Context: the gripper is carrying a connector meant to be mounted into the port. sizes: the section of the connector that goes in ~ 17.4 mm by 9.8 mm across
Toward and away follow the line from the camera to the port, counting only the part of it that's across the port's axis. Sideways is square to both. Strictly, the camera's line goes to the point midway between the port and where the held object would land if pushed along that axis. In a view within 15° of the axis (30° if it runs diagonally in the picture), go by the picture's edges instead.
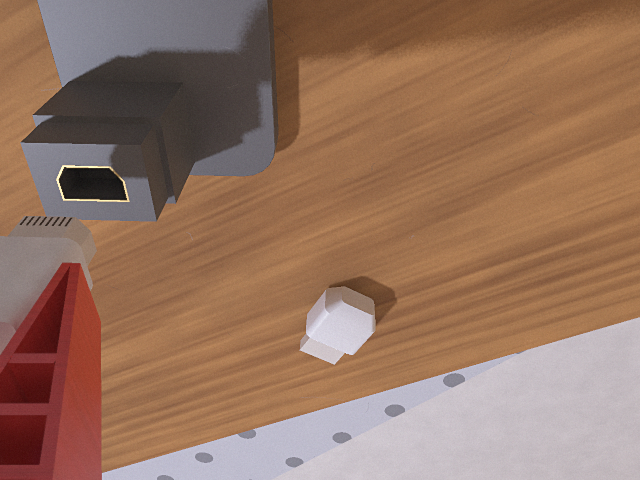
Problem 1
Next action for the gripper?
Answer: It's lined up and straight, so push it straight in.
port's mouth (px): (91, 183)
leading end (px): (56, 232)
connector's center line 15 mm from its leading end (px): (27, 273)
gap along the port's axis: 22.5 mm
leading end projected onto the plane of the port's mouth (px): (91, 184)
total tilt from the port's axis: 0°
